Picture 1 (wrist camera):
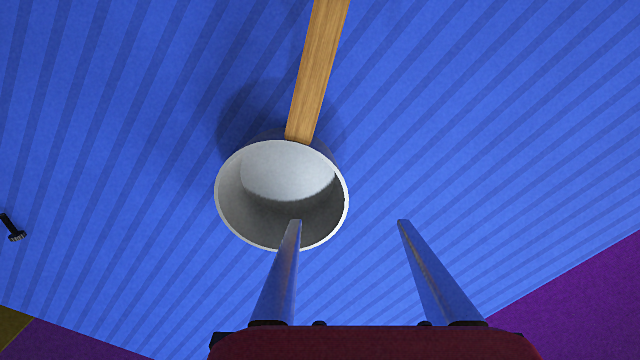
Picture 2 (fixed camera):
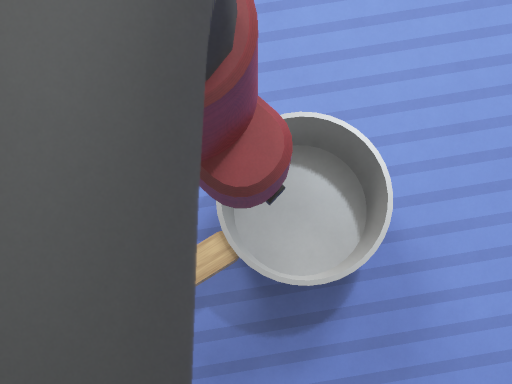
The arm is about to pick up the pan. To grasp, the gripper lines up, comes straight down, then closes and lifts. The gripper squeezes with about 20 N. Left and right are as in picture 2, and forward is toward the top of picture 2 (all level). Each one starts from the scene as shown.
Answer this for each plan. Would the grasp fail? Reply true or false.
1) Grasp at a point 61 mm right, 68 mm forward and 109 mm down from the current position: true
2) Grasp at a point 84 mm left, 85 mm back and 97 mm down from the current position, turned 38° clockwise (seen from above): true
